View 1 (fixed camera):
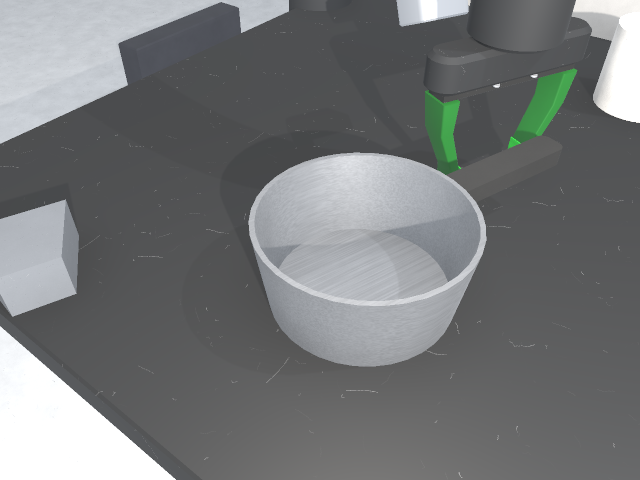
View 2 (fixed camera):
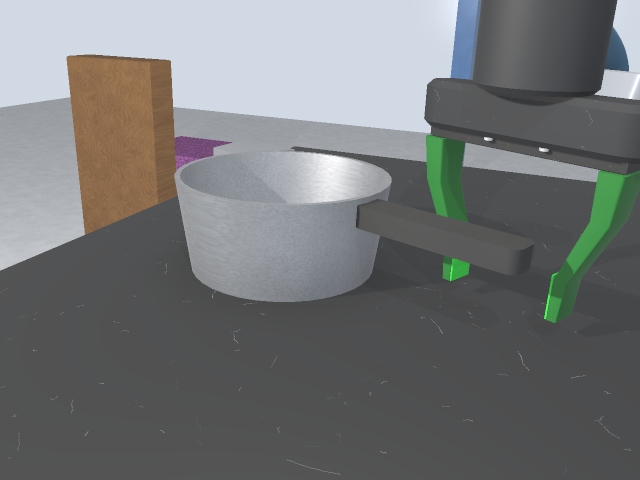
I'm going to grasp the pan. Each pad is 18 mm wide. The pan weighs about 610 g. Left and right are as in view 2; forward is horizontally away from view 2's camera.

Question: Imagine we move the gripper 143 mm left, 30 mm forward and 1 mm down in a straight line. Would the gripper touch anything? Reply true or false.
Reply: true
